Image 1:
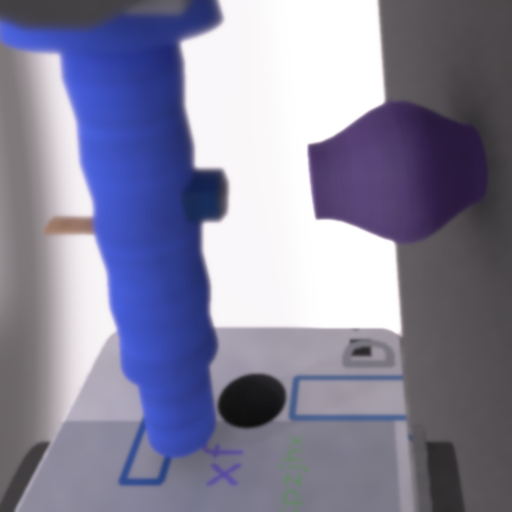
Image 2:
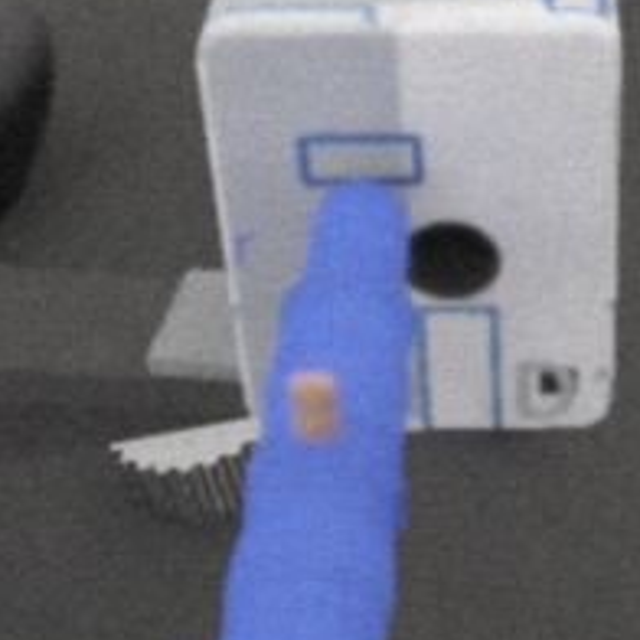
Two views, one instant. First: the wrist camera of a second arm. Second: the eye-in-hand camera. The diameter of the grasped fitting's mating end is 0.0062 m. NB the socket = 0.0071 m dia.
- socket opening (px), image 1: x=252, y=399
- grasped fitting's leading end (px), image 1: x=182, y=429
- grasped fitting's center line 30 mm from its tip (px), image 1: x=136, y=141
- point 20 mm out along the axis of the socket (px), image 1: x=236, y=237
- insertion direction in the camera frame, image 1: [0.00, 0.91, 0.41]
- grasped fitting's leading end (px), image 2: x=362, y=218
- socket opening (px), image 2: x=449, y=261
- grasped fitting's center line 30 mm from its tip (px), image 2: x=308, y=605
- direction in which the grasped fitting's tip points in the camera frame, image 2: [-0.02, -0.53, 0.85]
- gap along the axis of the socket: 2.1 mm
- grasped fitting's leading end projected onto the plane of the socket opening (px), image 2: x=364, y=197
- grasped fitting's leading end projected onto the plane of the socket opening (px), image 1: x=185, y=445
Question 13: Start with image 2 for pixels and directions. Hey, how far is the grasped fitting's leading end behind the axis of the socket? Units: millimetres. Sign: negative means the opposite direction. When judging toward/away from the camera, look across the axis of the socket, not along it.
-4.8
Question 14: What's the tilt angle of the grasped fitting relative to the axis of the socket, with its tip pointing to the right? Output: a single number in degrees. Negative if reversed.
0
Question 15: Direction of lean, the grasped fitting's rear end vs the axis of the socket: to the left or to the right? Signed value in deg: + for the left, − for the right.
0
